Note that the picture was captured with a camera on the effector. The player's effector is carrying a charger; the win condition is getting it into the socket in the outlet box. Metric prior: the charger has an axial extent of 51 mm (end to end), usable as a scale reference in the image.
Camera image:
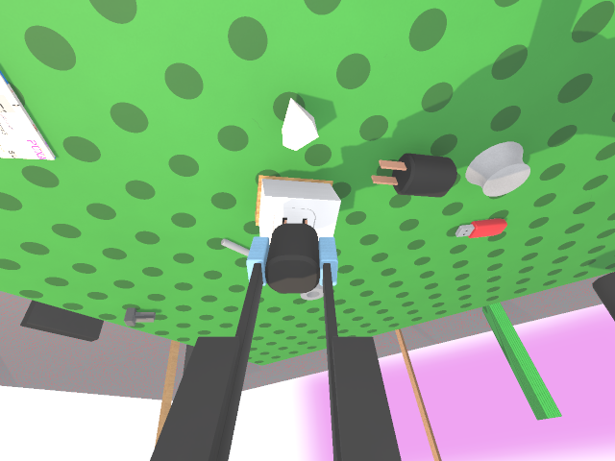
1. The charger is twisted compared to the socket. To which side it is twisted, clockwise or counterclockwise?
Counterclockwise

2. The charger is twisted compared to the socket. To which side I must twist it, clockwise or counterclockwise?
Clockwise

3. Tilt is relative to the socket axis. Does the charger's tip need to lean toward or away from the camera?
It needs to lean toward the camera.

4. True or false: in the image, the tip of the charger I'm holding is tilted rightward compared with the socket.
True

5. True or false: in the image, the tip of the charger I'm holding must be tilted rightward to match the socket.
False

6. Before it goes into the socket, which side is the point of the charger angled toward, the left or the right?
It's angled toward the right.
